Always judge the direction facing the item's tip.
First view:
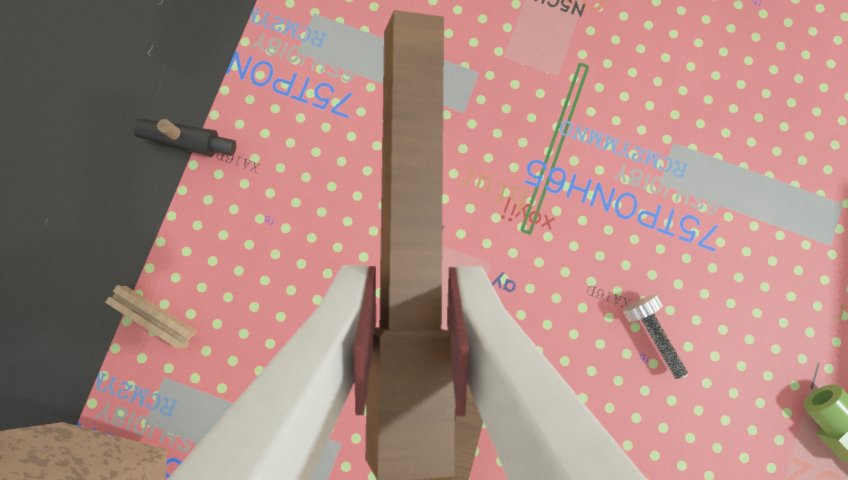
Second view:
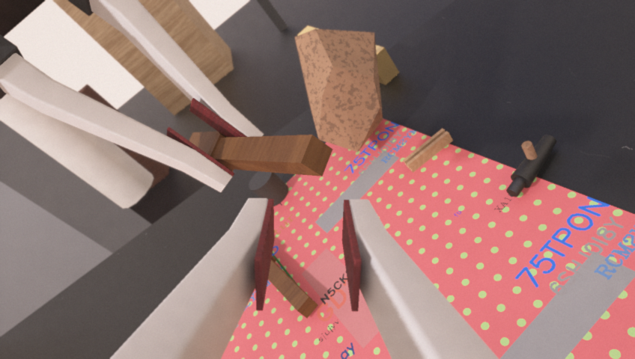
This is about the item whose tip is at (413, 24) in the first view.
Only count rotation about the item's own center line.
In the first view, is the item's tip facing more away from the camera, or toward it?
away
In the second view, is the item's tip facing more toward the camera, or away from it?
toward
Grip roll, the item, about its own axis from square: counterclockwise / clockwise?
counterclockwise
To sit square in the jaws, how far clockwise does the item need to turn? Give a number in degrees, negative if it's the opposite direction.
+14
